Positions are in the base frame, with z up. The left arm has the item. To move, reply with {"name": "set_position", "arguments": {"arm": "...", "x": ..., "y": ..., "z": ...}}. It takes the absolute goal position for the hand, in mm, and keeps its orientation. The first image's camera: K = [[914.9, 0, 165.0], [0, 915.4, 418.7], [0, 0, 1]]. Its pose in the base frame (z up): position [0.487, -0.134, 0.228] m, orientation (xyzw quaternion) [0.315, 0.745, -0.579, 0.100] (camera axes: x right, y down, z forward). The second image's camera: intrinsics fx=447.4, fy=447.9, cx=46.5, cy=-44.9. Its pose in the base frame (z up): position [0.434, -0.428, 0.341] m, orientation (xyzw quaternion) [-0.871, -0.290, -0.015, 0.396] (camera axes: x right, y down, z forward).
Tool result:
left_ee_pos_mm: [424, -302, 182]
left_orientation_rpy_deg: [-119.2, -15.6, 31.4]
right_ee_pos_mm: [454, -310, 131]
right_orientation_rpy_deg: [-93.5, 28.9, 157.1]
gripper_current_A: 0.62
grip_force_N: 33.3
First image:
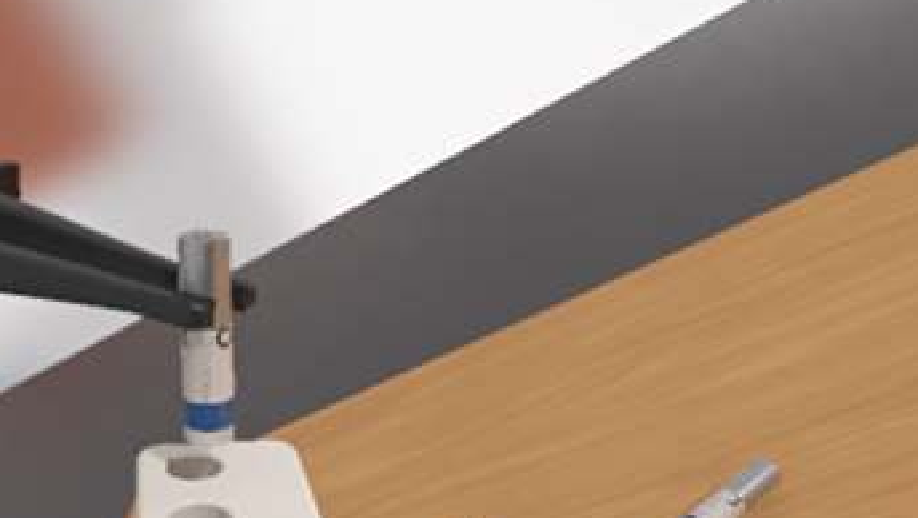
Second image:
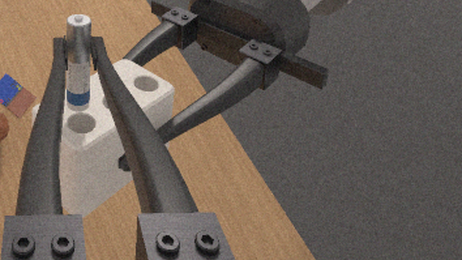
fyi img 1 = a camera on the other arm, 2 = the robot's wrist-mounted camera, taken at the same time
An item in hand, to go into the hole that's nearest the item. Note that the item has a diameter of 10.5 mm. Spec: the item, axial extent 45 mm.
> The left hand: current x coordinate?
424 mm
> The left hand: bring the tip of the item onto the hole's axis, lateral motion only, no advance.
{"name": "set_position", "arguments": {"arm": "left", "x": 426, "y": -304, "z": 184}}
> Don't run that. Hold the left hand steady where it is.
{"name": "set_position", "arguments": {"arm": "left", "x": 424, "y": -302, "z": 182}}
